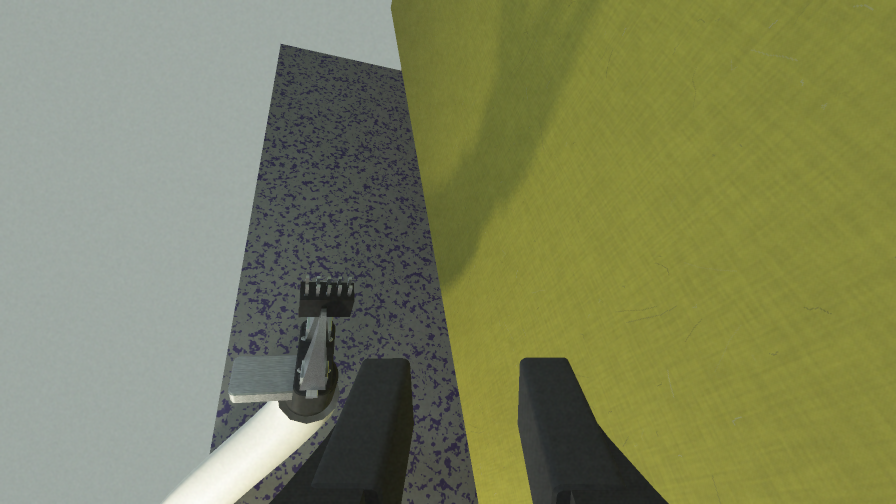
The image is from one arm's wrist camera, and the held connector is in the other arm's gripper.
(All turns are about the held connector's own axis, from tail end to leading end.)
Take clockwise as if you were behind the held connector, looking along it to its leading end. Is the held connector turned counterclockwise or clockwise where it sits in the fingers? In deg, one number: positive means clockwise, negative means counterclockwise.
4.2
